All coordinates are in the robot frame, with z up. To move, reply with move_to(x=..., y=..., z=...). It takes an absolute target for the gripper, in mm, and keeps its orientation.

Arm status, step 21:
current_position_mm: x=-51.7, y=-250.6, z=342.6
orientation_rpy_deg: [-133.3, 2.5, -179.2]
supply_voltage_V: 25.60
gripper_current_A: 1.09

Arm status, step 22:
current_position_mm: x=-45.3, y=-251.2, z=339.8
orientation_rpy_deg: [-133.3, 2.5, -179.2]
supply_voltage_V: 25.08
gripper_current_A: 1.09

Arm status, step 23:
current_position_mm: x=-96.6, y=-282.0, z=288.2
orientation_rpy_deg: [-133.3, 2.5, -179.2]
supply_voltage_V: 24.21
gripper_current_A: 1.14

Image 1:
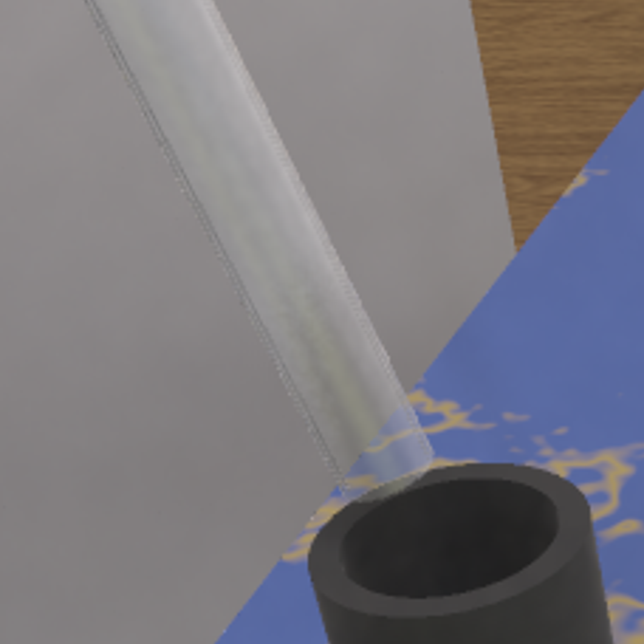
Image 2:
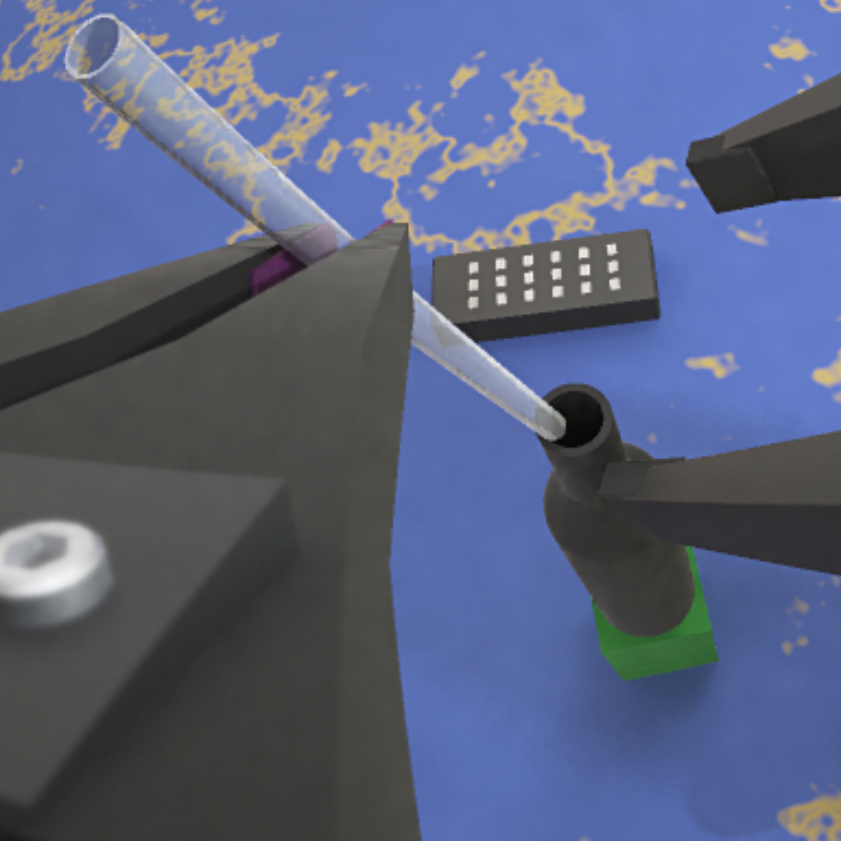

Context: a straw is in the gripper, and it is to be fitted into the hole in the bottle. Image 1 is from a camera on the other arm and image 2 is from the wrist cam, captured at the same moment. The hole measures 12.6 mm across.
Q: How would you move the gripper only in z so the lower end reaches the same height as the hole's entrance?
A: move_to(x=-96.6, y=-282.0, z=285.5)
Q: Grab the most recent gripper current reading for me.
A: 1.14 A
